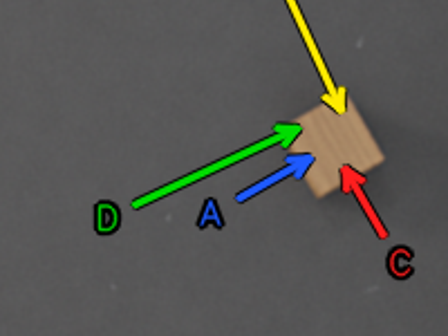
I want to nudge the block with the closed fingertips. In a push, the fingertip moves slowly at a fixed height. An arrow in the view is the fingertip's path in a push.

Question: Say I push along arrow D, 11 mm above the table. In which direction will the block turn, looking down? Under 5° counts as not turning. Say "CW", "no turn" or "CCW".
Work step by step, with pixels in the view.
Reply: The push goes from (135, 204) to (297, 128).
In the view, it goes mostly right.
The center of mass is at (331, 146).
The push's line passes above the center of mass.
Pushing right, above the center of mass, turns it clockwise.
Answer: CW
